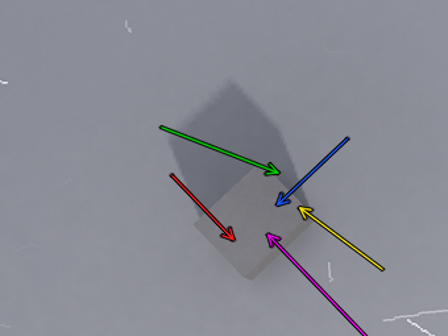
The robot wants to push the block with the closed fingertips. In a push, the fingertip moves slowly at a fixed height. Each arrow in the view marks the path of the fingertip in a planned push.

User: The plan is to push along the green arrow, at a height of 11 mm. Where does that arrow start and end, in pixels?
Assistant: From (161, 127) to (277, 172)

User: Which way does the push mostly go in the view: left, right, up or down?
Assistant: right

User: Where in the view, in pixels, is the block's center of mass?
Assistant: (256, 222)

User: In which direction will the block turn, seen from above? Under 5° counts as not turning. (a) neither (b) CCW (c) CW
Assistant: c
